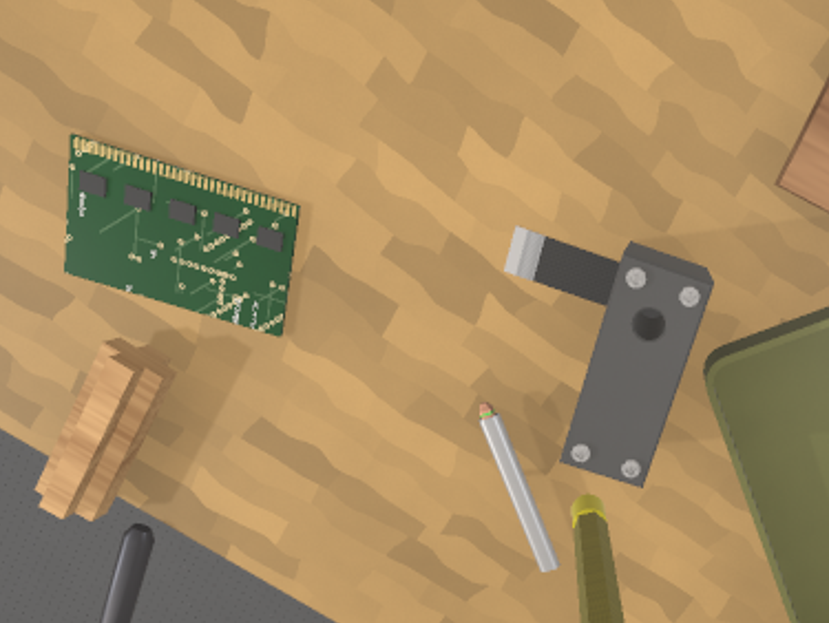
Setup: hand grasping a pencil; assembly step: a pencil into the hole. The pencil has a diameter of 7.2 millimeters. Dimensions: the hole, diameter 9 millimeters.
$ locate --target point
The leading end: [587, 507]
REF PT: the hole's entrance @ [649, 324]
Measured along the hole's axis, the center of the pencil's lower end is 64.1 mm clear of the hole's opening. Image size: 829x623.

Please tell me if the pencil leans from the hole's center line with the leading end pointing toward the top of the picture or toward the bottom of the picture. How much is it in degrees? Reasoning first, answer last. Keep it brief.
Leading end at [587, 507]
30 mm back along its center line: [595, 570]
If it were straight, that would be at [572, 569]
The difference has a component of 2.3 px toward the bottom of the picture
At about 4.82 px/mm, that's 2.3 / 4.82 = 0.5 mm
Its rear end leans asin(0.5 / 30) = 1° that way, so its leading end points toward the top of the picture
=> up, 1°
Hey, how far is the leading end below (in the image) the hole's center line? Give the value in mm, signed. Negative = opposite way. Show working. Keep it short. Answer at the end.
Leading end at [587, 507], hole at [649, 324]
Gap along the axis ≈ 64.1 mm
Pushed straight in, it lands at [608, 425]
Its miss has a component of 100.5 px toward the bottom of the picture
Scale that way ≈ 3.39 px/mm
Offset = 100.5 / 3.39 = 29.6 mm
=> 29.6
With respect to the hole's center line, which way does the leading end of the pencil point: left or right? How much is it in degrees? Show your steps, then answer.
Leading end at [587, 507]
30 mm back along its center line: [595, 570]
If it were straight, that would be at [572, 569]
The difference has a component of 23.0 px right
At about 5.37 px/mm, that's 23.0 / 5.37 = 4.3 mm
Its rear end leans asin(4.3 / 30) = 8° that way, so its leading end points left
=> left, 8°
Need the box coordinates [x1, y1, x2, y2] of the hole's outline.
[633, 308, 665, 340]
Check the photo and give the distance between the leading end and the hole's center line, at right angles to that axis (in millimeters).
32.2 mm
